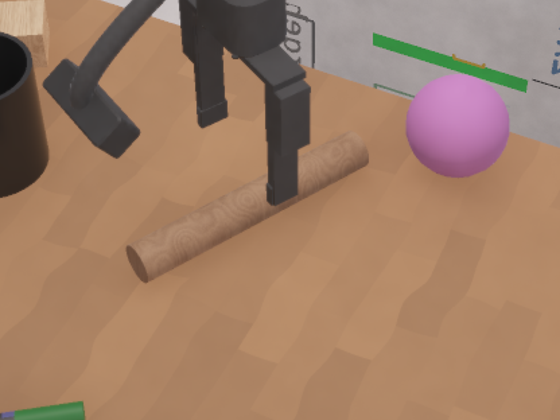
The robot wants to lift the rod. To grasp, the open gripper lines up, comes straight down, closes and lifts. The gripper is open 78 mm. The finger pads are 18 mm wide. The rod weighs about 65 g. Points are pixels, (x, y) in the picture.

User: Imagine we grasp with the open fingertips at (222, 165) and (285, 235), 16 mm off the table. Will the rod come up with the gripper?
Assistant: Yes
